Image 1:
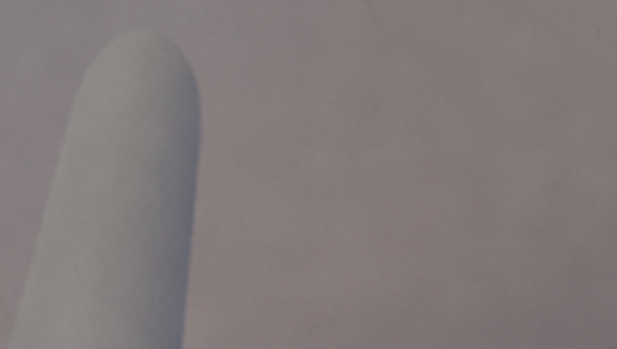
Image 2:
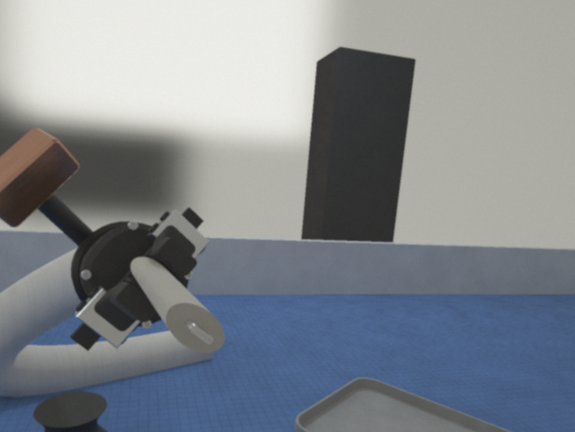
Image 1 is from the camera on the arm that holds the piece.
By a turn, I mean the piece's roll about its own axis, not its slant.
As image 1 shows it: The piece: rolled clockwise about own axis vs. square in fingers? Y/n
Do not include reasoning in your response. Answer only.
Yes

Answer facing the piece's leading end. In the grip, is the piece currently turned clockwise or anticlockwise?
Anticlockwise

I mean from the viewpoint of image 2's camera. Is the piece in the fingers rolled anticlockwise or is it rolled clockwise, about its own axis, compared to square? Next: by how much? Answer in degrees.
Anticlockwise, 5°

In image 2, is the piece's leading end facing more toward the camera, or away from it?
Toward

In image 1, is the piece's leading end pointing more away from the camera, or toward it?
Away
